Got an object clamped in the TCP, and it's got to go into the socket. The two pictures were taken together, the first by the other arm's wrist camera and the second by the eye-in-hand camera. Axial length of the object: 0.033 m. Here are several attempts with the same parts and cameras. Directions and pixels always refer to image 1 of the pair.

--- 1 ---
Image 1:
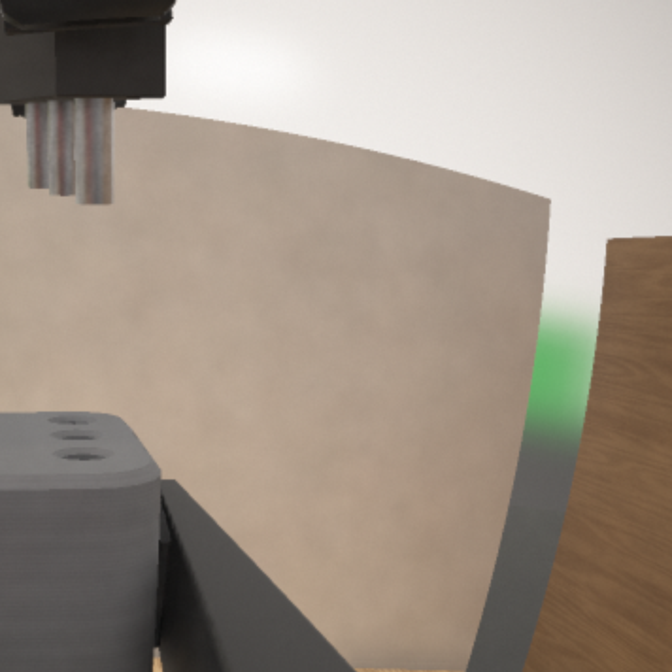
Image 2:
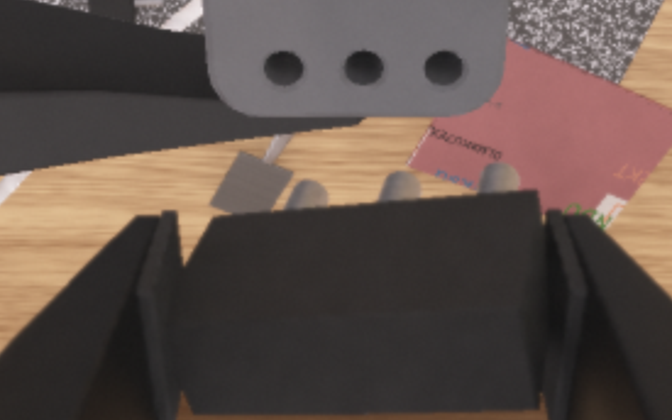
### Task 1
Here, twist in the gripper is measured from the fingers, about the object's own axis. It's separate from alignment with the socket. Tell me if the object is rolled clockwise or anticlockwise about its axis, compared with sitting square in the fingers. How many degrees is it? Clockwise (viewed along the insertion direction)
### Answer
14 degrees anticlockwise
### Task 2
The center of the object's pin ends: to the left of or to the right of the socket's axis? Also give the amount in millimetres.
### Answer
1.3 mm left
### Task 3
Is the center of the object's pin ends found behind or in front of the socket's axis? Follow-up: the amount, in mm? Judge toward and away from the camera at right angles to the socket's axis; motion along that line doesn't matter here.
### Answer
4.6 mm behind
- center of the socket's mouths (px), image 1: (77, 434)
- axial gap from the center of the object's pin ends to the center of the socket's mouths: 32.7 mm

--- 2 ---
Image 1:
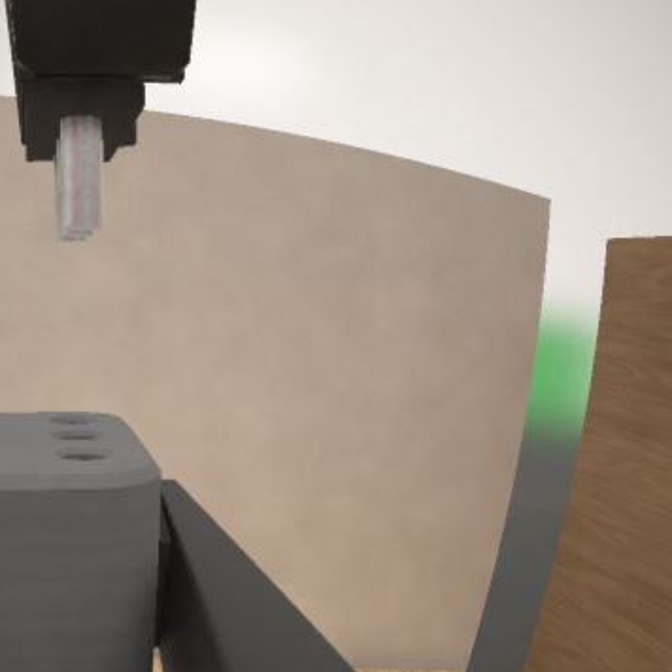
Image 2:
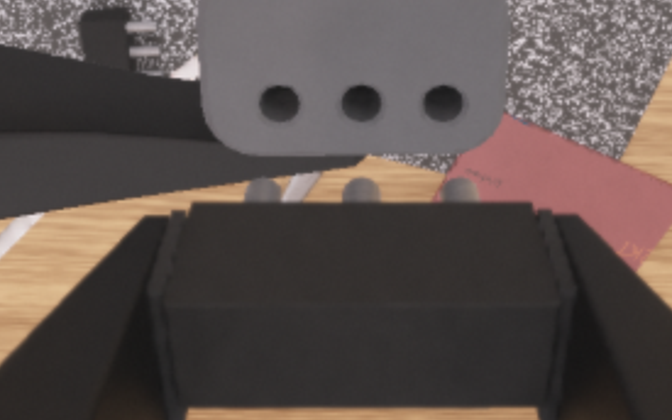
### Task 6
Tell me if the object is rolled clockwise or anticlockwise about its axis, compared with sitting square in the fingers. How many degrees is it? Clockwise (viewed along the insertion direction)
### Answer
0 degrees
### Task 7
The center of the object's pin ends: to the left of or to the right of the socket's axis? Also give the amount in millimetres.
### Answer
0.0 mm
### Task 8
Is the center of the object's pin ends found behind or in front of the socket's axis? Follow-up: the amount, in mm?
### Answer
0.0 mm
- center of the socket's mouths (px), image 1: (77, 434)
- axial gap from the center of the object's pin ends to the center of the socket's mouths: 26.6 mm

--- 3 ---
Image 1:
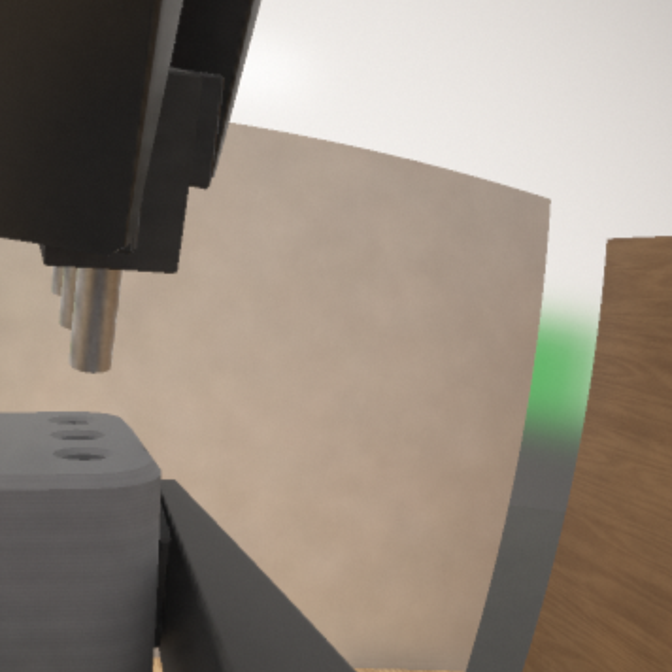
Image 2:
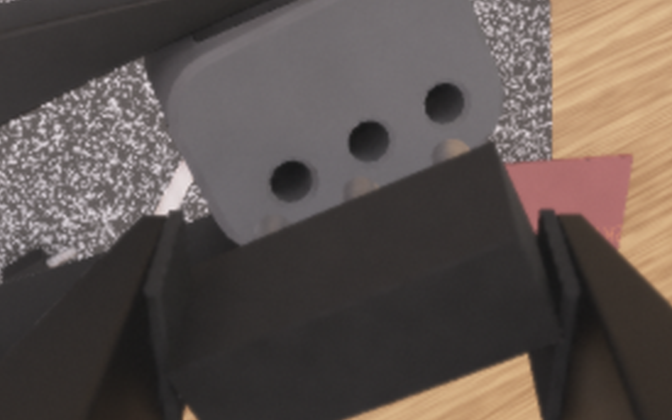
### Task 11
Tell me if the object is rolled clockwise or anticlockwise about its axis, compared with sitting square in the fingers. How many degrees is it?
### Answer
25 degrees anticlockwise
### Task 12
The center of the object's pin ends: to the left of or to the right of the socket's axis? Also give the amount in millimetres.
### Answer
0.1 mm right
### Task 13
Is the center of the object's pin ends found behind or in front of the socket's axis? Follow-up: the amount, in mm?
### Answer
6.1 mm in front
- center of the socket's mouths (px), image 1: (77, 434)
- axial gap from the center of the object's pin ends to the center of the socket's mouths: 15.2 mm

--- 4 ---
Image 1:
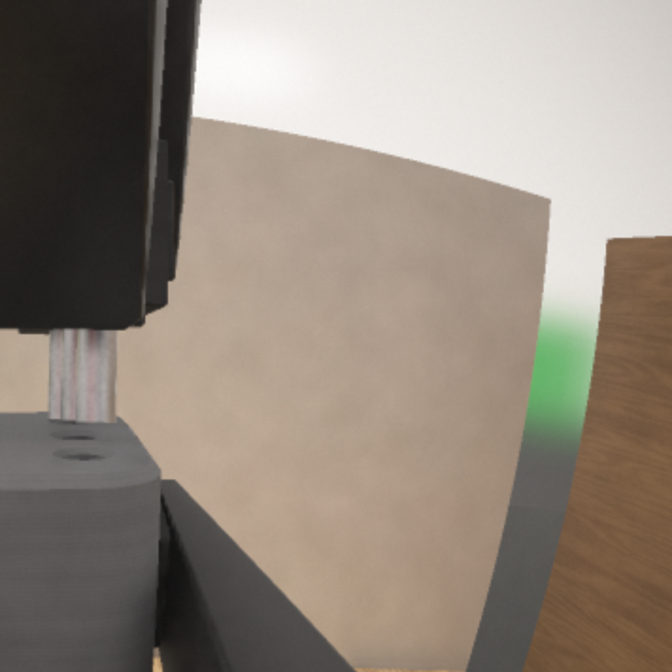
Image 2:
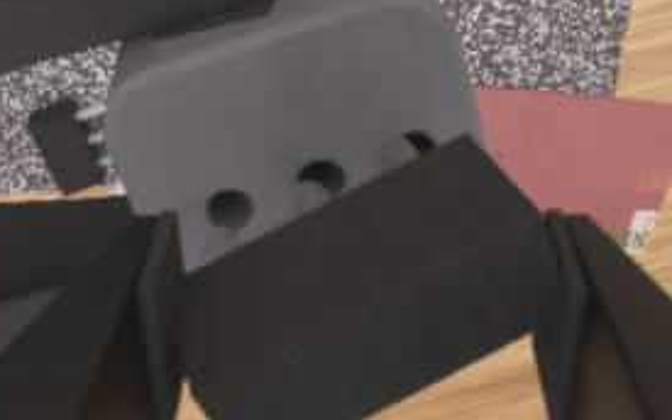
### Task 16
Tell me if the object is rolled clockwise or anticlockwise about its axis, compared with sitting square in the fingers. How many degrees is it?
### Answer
21 degrees anticlockwise
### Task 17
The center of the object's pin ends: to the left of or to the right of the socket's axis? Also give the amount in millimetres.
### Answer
0.1 mm right
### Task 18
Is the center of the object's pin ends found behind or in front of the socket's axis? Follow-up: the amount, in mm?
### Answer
2.0 mm in front
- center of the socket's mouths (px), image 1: (77, 434)
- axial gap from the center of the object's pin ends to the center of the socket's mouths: 2.3 mm

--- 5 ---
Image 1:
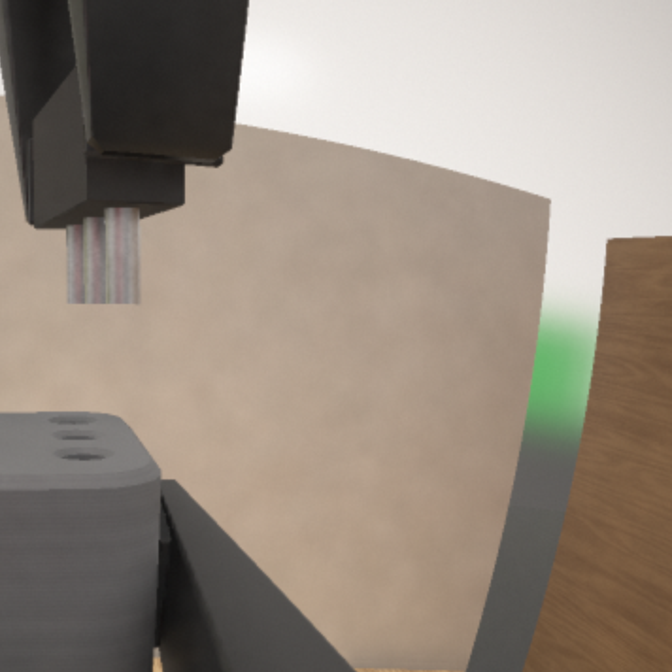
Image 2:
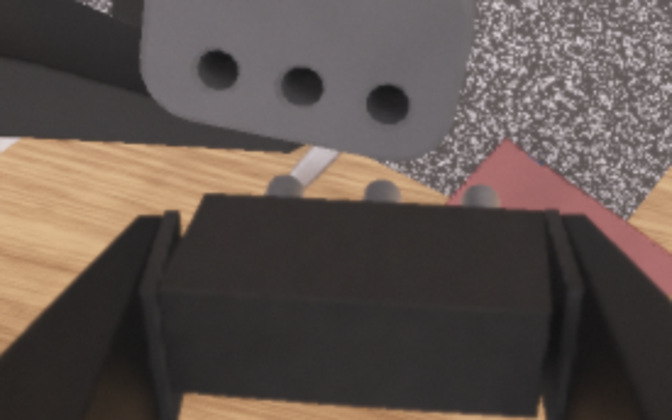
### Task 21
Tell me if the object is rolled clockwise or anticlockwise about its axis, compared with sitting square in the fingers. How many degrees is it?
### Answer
0 degrees
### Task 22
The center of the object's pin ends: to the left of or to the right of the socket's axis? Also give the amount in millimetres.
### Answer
3.2 mm right
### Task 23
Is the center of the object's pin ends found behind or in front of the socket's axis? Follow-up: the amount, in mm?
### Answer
14.3 mm behind
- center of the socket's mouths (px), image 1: (77, 434)
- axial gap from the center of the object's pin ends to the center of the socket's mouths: 17.2 mm
